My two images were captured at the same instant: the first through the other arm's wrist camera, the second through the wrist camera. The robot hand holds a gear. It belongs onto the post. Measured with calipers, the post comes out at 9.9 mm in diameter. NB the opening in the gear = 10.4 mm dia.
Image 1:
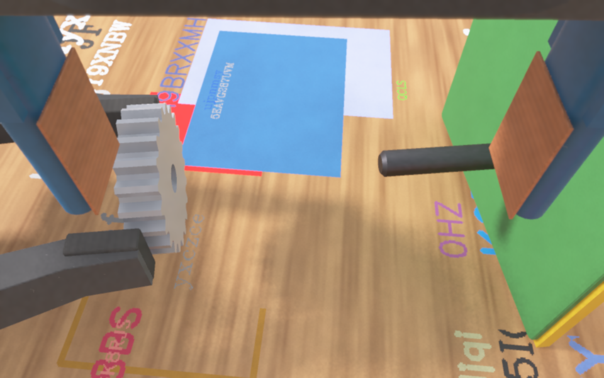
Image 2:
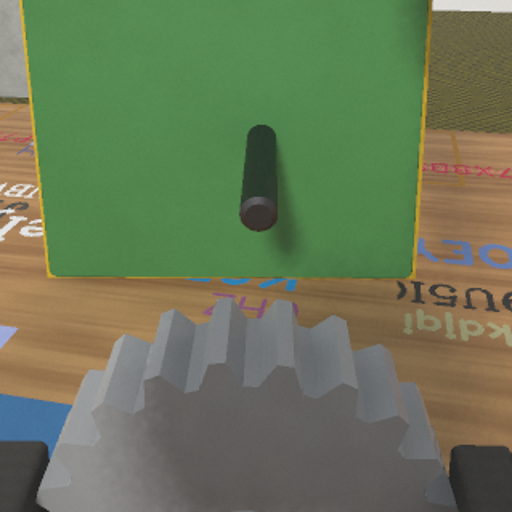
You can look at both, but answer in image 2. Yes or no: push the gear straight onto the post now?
Yes. It's lined up and straight, so push it straight on.
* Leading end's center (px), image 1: (174, 178)
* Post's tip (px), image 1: (380, 163)
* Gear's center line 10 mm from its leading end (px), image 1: (145, 180)
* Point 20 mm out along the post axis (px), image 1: (326, 167)
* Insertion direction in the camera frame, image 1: [0.99, -0.07, 0.07]
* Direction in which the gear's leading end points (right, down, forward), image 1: [1.00, -0.07, 0.07]
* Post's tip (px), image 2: (258, 216)
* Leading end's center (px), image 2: (249, 458)
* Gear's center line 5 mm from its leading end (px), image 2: (247, 488)
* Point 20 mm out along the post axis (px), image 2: (256, 258)
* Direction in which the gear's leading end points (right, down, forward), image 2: [0.02, -0.27, 0.96]
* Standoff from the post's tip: 75.3 mm
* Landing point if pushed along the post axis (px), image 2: (258, 217)
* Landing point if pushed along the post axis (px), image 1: (380, 164)
